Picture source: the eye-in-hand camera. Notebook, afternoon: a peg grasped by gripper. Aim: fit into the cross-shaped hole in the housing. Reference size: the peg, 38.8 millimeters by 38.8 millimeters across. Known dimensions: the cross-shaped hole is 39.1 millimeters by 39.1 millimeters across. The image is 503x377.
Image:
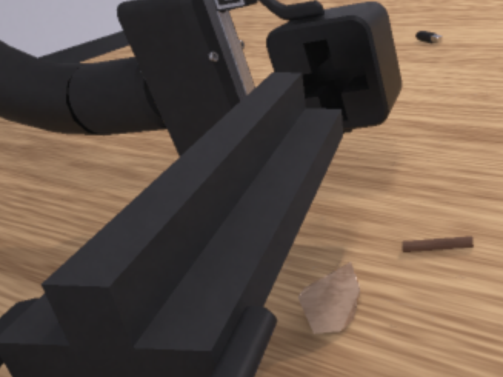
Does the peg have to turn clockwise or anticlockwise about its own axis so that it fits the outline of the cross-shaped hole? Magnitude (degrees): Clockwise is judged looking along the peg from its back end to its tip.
anticlockwise, 11°
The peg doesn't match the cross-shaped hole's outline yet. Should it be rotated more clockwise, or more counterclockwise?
It should be rotated more counterclockwise.
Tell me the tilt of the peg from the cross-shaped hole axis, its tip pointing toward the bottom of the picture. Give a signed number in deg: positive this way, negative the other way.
-1
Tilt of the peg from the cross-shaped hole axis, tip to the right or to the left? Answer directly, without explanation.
left
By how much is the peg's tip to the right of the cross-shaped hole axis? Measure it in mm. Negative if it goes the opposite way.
-0.7
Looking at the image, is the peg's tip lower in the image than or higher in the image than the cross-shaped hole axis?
lower
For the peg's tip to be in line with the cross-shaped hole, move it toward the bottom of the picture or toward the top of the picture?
up
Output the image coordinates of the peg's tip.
(293, 121)
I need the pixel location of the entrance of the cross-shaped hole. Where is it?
(326, 83)
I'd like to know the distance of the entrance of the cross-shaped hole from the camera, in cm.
24.1 cm
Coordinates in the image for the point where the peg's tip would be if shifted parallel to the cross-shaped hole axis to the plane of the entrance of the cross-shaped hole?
(325, 87)
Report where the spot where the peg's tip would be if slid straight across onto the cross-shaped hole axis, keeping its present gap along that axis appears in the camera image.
(294, 116)
